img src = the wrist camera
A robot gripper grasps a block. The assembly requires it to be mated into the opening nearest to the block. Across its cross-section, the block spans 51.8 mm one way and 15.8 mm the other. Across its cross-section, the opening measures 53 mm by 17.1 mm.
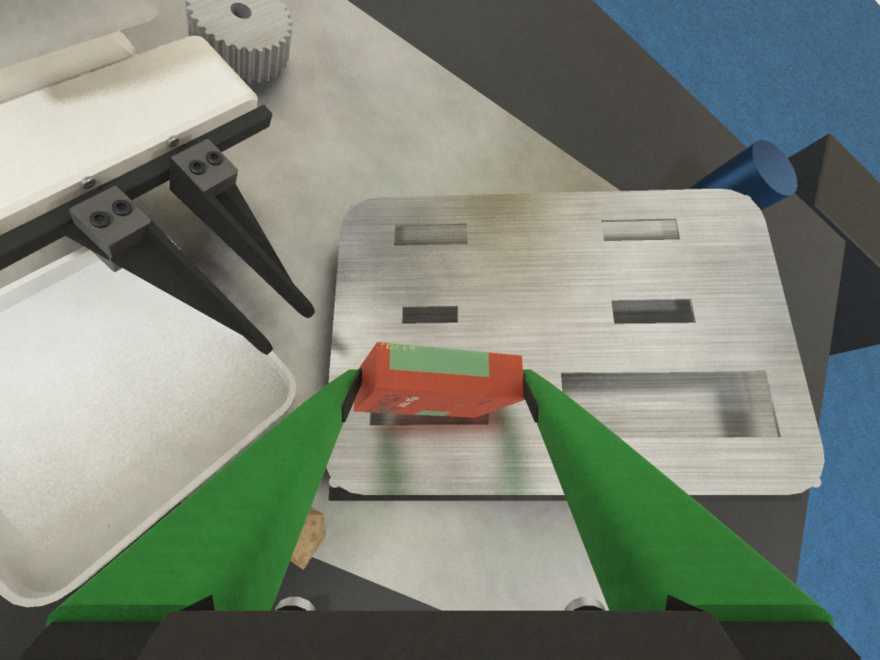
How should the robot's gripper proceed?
Swing the block's back end 21° to the left, pivoting on its leading end. Shift the block 4 mm to the right and 1 mm toward the bottom of the picture. Then slide it straight in.
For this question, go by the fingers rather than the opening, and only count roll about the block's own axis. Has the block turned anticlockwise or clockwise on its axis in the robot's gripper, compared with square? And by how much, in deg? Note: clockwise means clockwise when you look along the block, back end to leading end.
0°
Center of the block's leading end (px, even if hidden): (416, 396)
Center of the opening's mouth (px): (429, 405)
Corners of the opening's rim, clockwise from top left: (371, 387), (488, 386), (489, 424), (369, 425)
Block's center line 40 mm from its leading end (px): (448, 375)
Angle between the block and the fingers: 38°
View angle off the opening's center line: 10°
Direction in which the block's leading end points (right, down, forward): [-0.32, 0.30, 0.90]
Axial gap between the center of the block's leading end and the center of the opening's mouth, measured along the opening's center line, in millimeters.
Hard to tell from nearly end-on: about 0 to 19 mm. A side view would help.
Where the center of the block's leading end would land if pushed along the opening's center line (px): (419, 402)
